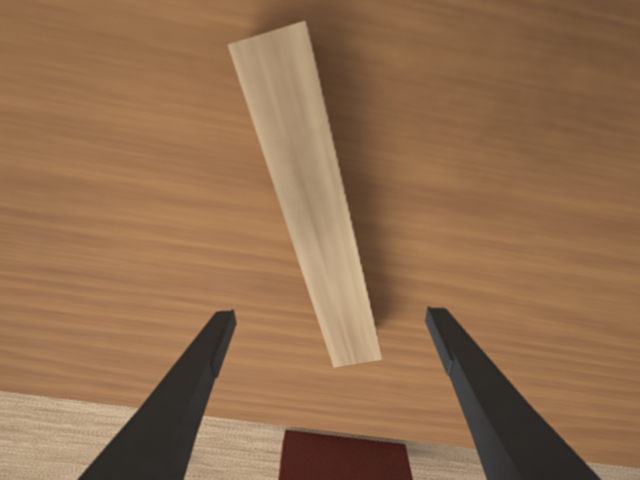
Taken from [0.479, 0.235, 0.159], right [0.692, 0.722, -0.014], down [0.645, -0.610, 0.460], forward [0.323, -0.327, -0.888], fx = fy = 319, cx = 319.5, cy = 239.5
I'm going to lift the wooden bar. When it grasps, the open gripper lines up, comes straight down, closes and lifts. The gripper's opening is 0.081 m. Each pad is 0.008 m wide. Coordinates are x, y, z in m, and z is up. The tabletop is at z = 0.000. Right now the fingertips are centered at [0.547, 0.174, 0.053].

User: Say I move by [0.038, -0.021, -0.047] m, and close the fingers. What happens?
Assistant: It's held firmly, and lifts cleanly.
